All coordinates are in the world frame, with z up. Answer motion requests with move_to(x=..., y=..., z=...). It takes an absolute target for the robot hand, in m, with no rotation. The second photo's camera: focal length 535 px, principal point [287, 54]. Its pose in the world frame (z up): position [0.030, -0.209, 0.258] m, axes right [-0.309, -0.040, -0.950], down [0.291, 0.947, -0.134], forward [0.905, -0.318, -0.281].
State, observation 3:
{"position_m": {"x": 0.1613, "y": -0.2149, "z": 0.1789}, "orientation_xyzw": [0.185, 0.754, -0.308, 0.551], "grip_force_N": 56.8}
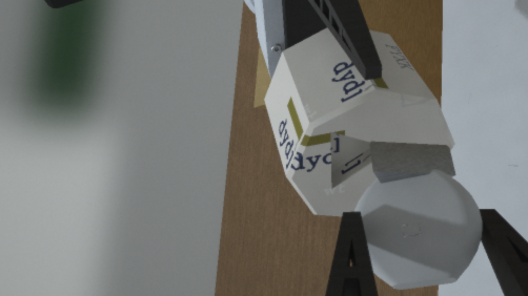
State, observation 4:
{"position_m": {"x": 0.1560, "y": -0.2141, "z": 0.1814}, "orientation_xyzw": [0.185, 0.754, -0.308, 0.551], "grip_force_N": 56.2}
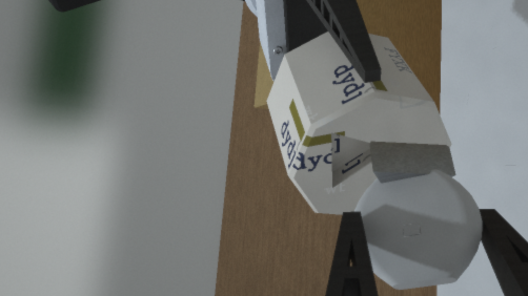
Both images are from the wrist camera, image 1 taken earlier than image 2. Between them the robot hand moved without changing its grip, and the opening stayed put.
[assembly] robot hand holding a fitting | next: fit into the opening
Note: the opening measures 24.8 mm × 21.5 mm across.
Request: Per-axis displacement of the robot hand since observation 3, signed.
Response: {"x": -0.0053, "y": 0.0008, "z": 0.0025}

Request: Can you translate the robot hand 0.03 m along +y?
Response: move_to(x=0.1560, y=-0.1841, z=0.1814)

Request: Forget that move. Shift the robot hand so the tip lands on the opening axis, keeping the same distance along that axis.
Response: move_to(x=0.1706, y=-0.2012, z=0.1832)
